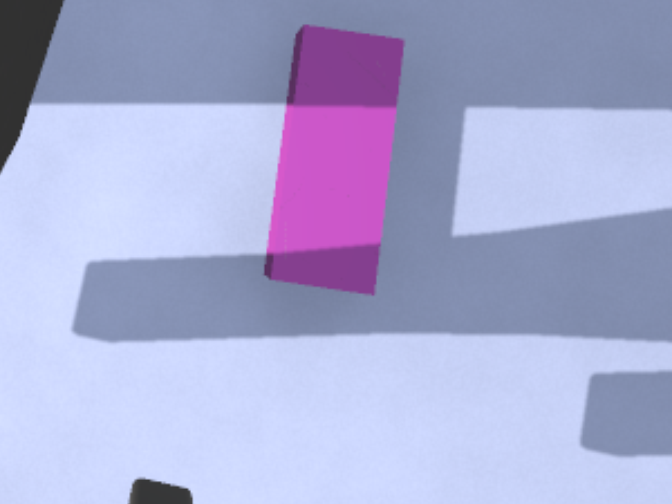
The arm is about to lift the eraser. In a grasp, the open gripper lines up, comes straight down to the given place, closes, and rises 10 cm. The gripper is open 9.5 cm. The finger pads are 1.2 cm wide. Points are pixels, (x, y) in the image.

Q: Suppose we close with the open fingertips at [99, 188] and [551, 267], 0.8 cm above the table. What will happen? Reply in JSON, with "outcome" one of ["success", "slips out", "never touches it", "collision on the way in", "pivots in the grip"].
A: {"outcome": "success"}
